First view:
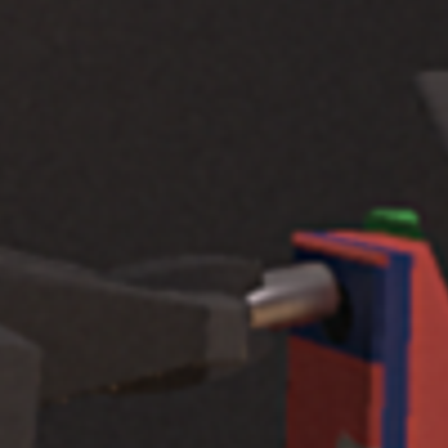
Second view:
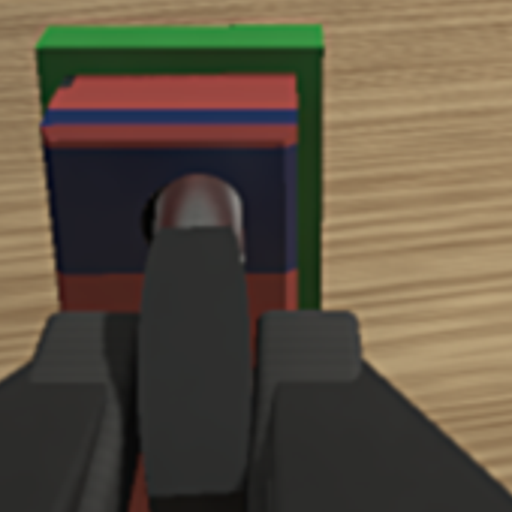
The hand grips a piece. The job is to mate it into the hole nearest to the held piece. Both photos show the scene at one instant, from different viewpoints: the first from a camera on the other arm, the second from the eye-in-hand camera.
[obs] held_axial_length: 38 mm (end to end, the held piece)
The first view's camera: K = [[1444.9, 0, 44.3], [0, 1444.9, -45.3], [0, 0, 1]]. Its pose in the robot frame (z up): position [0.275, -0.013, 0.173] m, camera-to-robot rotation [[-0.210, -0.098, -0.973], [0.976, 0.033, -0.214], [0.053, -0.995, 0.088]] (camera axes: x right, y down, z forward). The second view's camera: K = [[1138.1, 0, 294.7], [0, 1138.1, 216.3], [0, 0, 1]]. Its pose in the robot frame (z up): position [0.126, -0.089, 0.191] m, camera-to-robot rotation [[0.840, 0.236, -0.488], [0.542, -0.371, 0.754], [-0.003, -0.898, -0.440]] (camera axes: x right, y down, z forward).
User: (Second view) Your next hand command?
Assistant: Tilt the piece's tail end 5.4° left and 8.5° closer to the camera, pivoting on its leading end. Shift the piece 0.7 mm left and 3.5 mm farther from the camera. Then guide it straight in.
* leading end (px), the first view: (321,290)
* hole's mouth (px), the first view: (335,312)
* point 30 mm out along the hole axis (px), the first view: (141,314)
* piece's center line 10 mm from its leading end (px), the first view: (260,303)
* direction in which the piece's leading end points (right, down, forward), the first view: [0.90, -0.08, 0.42]
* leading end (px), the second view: (198,208)
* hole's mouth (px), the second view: (187,224)
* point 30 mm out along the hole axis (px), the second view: (154,414)
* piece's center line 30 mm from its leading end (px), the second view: (199,457)
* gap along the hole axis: 3.3 mm
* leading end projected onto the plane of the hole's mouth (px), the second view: (201,192)
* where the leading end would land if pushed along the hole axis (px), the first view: (342,290)
